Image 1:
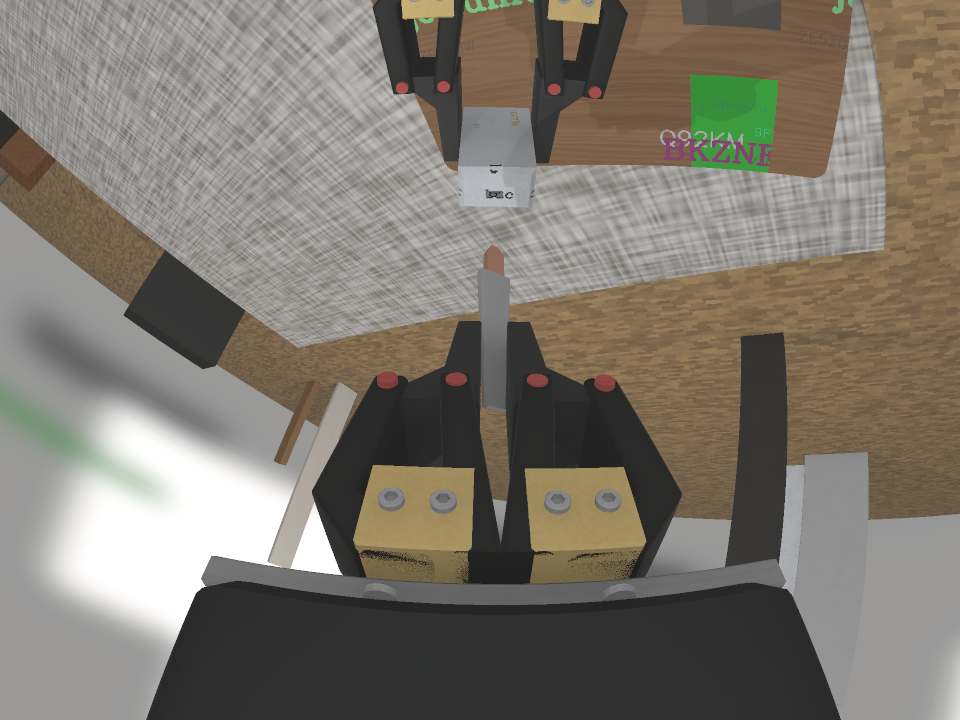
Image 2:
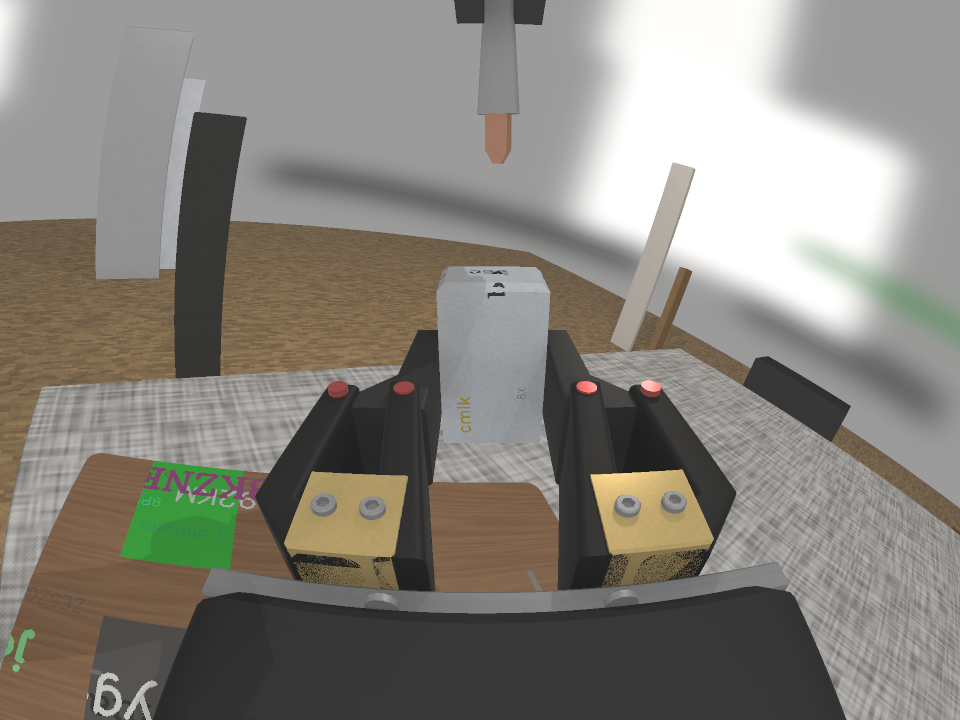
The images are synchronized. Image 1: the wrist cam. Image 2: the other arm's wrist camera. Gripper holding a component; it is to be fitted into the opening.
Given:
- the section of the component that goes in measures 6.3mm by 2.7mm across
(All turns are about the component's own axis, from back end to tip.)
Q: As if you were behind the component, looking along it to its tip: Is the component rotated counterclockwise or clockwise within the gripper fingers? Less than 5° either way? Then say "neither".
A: Clockwise
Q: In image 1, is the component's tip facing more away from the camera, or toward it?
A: Away
